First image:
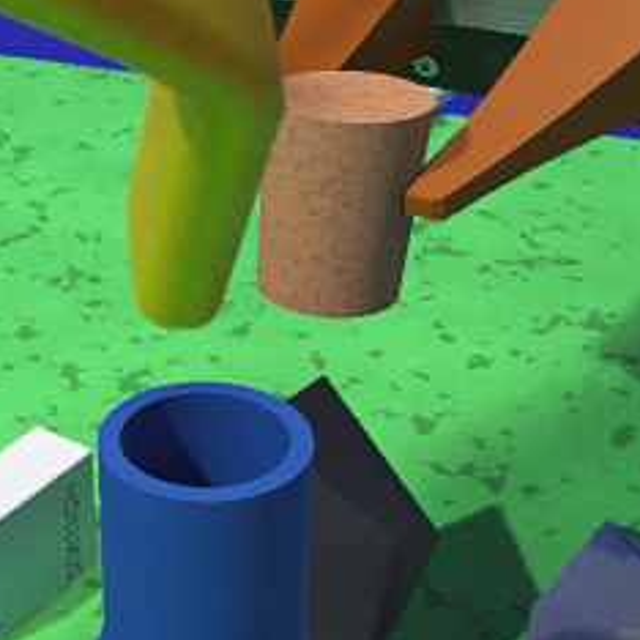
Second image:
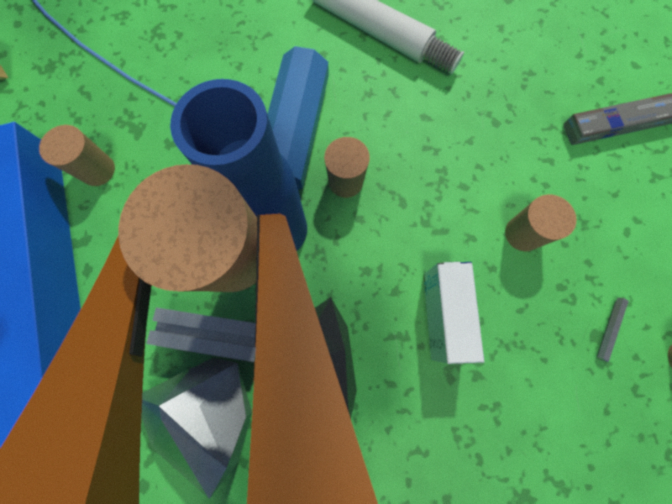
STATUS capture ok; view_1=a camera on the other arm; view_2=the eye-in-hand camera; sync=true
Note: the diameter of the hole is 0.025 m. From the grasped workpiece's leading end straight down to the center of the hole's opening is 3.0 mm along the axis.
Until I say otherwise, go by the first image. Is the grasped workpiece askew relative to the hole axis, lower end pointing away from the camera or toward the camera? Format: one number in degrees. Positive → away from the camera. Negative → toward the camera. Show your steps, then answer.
If it were straight, the grasped workpiece would be seen about 61° from end-on
It's seen about 65° from end-on
Its tail end leans 65 - 61 = 4° away from the camera, so its lower end points toward the camera
=> -4

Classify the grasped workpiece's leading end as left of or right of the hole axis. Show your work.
Lower end at [327, 287], hole at [204, 438]
Gap along the axis ≈ 3.0 mm
Pushed straight in, it lands at [326, 303]
Its miss has a component of 117.0 px right
Scale that way ≈ 6.52 px/mm
Offset = 117.0 / 6.52 = 17.9 mm
=> Right

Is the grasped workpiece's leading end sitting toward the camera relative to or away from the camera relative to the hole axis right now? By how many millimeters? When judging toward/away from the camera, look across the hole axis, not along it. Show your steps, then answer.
The first image: lower end at [327, 287], hole at [204, 438]
The second image: lower end at [231, 251], hole at [218, 120]
Let g be the gap along the axis, d the offset away from the first image's camera, and s the offset to the right in the first image
s ≈ 17.9 mm
In the first image it looks 25.3 mm out along the axis: 0.83 g + 0.56 d - 0.03 s = 25.3
In the second image it looks -32.4 mm out along the axis: 0.6 g - 0.8 d - 0.06 s = -32.4
Solving: g = 3.1 mm, d = 41.5 mm
=> Away, 41.5 mm

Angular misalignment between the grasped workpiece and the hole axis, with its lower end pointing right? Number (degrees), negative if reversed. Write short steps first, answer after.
Lower end at [327, 287]
30 mm back along its center line: [346, 114]
If it were straight, that would be at [336, 118]
The difference has a component of 10.5 px right
At about 6.64 px/mm, that's 10.5 / 6.64 = 1.6 mm
Its tail end leans asin(1.6 / 30) = 3° that way, so its lower end points left
=> -3

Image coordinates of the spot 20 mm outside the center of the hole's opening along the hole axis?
[205, 320]

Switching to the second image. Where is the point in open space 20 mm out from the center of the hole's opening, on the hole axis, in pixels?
[195, 77]

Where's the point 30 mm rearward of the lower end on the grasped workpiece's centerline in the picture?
[189, 229]

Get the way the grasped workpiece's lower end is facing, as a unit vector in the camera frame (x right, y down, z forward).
[0.02, 0.15, 0.99]

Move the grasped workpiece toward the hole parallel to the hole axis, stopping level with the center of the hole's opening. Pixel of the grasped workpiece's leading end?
[234, 254]

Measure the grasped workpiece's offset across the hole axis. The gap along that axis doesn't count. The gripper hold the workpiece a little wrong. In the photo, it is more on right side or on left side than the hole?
Right side

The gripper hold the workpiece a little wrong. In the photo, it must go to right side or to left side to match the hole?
Left side
